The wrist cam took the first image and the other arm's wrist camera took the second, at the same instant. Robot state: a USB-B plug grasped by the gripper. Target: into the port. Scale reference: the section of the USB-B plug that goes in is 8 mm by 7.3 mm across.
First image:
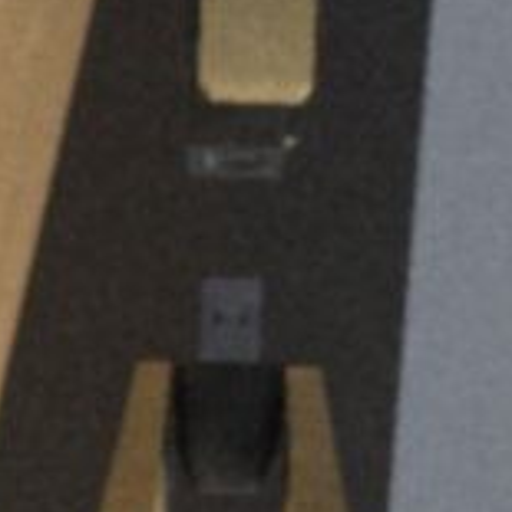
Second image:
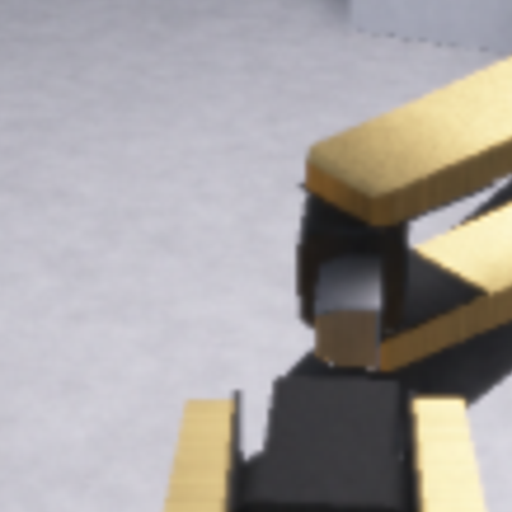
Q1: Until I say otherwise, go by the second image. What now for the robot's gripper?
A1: It's lined up and straight, so push it straight in.
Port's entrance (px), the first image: [235, 162]
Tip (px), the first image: [231, 284]
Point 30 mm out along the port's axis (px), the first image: [228, 367]
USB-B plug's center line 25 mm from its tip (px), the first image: [226, 460]
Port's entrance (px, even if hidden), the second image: [336, 432]
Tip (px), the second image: [346, 338]
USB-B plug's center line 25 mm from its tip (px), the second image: [357, 231]
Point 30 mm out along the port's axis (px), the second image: [351, 284]
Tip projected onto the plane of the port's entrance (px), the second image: [336, 432]
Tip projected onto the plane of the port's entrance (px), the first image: [235, 162]
